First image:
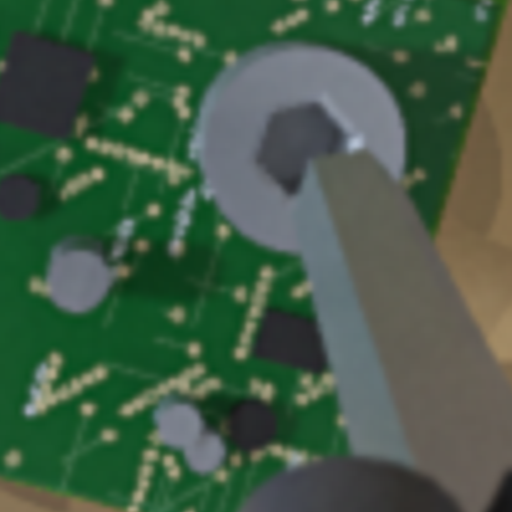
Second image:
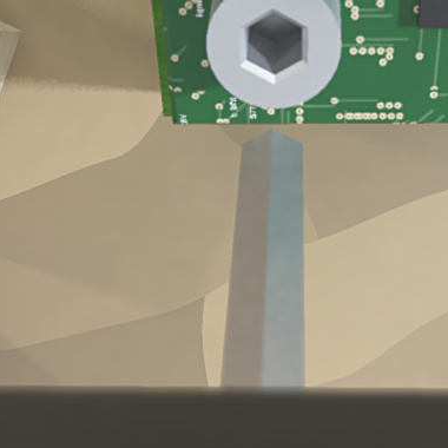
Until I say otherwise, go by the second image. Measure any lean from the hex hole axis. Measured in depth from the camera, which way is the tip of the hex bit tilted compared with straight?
Away from the camera

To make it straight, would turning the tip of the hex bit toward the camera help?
Yes

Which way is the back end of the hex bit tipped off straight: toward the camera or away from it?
The back end is tipped toward the camera.

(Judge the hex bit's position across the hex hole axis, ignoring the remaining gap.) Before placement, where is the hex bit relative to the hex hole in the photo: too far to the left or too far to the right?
It's too far to the right.

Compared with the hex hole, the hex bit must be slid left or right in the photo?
Left

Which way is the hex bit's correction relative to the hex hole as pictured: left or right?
Left
